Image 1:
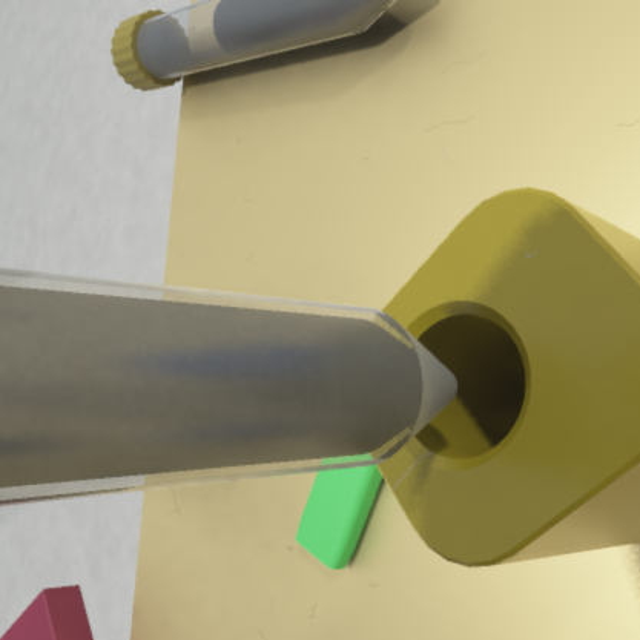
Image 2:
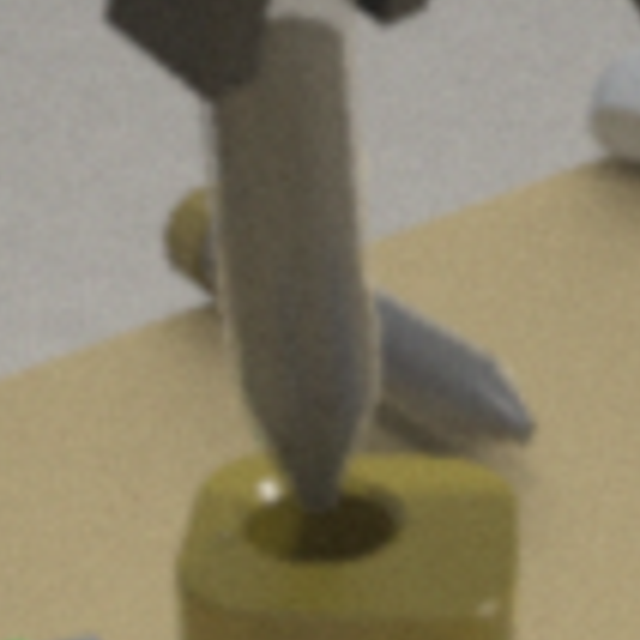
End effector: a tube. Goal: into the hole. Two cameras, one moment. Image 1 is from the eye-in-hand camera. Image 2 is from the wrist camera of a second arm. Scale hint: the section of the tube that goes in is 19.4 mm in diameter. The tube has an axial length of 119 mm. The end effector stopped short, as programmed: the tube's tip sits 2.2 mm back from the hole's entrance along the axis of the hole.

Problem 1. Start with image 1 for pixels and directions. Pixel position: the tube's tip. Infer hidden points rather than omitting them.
(442, 386)
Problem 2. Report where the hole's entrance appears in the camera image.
(451, 385)
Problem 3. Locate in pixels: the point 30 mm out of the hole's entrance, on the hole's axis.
(298, 363)
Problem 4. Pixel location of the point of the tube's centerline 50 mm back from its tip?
(122, 386)
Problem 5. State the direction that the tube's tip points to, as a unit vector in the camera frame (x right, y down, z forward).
[0.74, 0.00, 0.67]
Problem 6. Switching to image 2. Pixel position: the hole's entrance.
(319, 517)
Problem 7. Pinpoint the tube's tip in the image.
(317, 503)
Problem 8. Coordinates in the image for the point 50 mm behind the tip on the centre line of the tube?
(285, 163)
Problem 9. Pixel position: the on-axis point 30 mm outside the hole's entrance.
(316, 316)
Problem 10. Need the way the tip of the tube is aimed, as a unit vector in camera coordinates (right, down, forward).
[0.06, 0.86, 0.50]
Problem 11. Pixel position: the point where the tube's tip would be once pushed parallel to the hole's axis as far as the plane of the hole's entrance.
(317, 518)
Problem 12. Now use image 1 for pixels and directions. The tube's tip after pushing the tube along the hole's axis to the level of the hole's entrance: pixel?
(451, 388)
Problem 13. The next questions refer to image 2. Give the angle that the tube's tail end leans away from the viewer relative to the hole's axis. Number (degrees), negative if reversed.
-3
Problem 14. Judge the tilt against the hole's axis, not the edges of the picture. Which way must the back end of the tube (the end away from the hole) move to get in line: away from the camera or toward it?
Away from the camera
